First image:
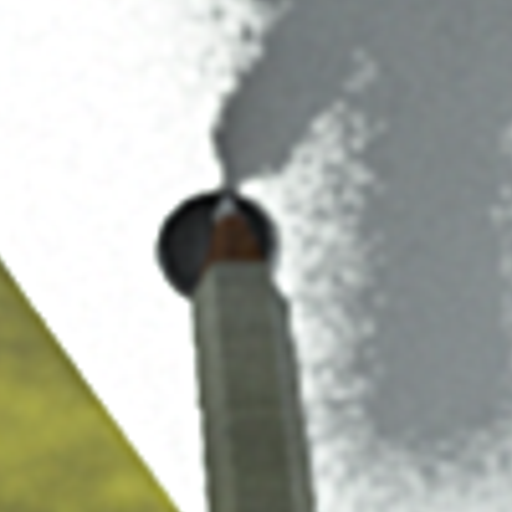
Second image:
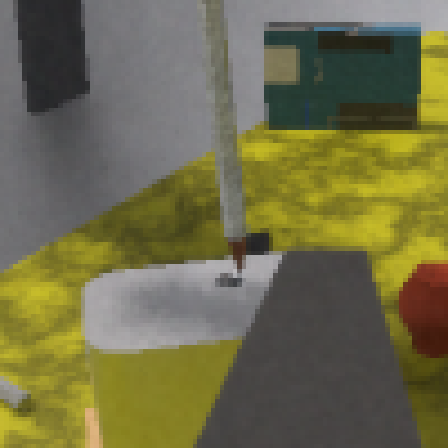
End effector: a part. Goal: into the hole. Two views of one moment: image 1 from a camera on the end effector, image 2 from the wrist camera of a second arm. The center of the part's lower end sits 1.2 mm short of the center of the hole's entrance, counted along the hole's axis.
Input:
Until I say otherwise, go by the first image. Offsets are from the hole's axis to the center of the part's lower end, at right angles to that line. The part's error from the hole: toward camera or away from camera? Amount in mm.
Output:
Toward camera, 4 mm.

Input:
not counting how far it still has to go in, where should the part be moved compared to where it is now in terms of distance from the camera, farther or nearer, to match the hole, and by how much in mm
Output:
farther, 4 mm

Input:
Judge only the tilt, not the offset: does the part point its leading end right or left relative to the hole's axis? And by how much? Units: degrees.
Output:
1° right

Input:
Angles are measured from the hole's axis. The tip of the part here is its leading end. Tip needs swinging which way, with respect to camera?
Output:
Away from the camera.
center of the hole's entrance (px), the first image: (217, 249)
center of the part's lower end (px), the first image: (227, 200)
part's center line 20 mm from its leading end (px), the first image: (242, 341)
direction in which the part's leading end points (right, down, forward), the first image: [-0.11, -0.68, 0.72]
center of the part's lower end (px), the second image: (242, 279)
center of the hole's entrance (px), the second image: (230, 279)
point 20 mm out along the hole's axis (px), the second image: (226, 221)
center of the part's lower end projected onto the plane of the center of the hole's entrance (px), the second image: (242, 282)
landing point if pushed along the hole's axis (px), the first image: (226, 193)
